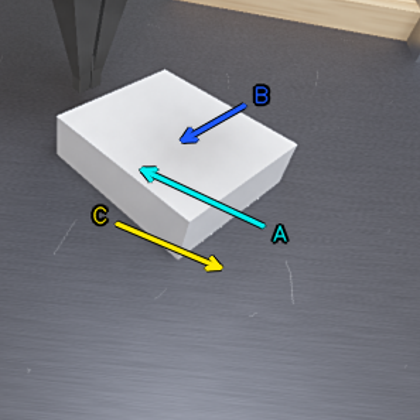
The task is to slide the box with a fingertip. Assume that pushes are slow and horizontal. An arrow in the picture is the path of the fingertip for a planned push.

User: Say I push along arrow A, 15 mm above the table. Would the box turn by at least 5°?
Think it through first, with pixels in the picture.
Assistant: The push goes from (262, 226) to (142, 169).
In the picture, it goes mostly left.
The center of mass is at (170, 149). Projected to the push's height, it's at (171, 145).
The push's line passes below the center of mass.
Pushing left, below the center of mass, turns it clockwise.
Answer: Yes
